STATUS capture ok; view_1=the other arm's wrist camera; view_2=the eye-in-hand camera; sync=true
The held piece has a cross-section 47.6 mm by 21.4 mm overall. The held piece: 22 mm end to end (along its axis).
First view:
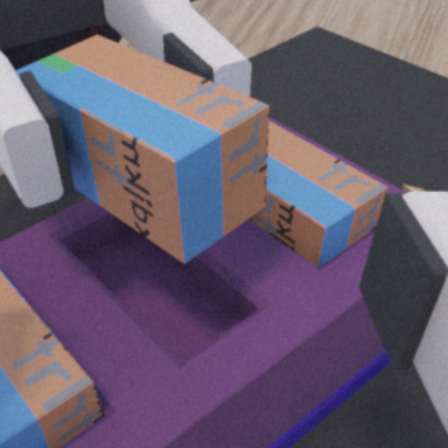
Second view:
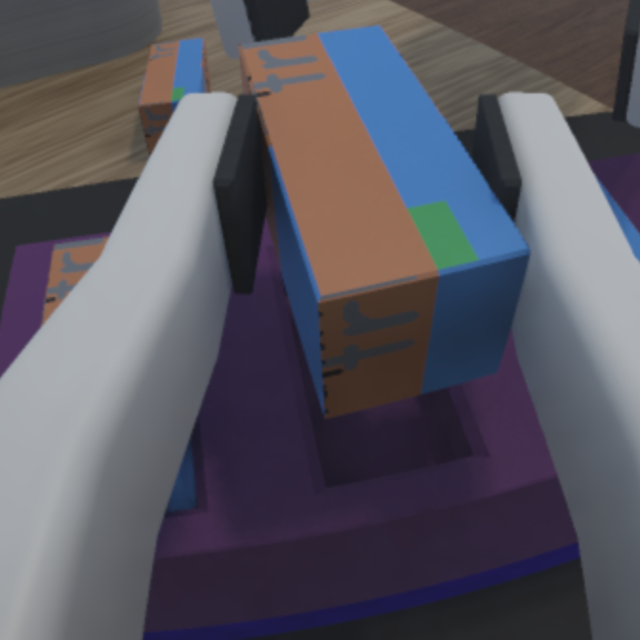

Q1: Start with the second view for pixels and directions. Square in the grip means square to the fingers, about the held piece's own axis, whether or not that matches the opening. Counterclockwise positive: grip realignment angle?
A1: -17°
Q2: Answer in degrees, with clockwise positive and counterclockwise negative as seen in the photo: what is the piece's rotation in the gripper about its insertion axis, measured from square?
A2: -17°
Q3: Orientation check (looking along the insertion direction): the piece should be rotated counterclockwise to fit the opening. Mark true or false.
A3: False
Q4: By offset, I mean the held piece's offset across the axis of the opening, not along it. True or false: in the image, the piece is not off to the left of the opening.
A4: False
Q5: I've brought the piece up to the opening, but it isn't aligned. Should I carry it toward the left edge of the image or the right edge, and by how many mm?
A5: The right edge, 1.0 mm
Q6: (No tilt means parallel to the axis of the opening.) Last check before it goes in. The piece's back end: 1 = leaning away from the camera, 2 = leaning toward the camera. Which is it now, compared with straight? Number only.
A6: 2
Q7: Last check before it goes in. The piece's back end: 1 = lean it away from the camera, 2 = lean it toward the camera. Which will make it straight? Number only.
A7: 1
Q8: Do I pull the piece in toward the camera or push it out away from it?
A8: Push it out away from the camera, 2.4 mm.
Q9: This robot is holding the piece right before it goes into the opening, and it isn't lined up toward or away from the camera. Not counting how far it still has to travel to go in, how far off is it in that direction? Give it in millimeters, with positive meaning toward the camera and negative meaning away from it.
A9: +2.4 mm
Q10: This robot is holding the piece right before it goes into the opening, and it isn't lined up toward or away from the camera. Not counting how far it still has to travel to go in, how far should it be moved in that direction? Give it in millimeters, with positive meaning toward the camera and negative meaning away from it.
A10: -2.4 mm
